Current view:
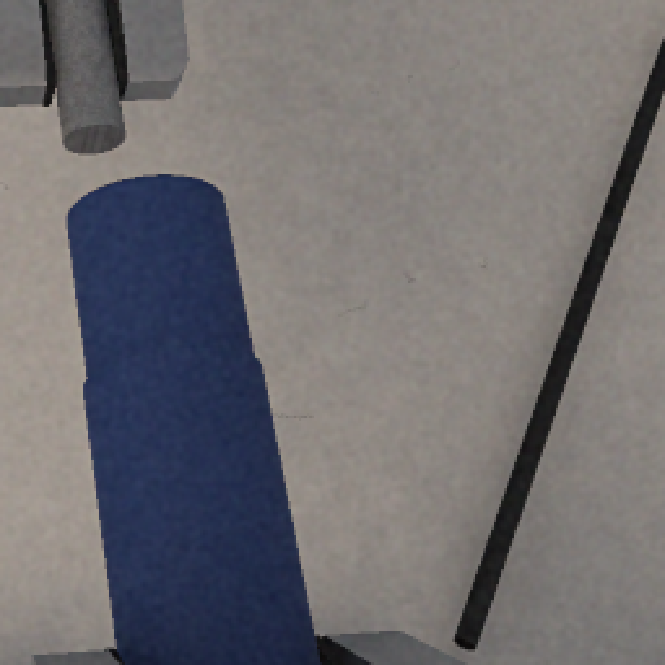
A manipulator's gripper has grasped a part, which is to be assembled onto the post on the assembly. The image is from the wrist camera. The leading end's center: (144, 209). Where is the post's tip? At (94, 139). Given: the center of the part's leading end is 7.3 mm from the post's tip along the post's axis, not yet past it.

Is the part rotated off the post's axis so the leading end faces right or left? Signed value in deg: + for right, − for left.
0.0
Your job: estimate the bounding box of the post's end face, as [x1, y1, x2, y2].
[62, 124, 126, 154]
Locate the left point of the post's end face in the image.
(62, 144)
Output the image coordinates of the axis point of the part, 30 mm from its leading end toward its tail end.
(197, 537)
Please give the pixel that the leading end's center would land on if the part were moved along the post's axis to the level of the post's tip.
(133, 139)
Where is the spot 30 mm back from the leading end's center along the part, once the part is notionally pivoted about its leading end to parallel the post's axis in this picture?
(197, 537)
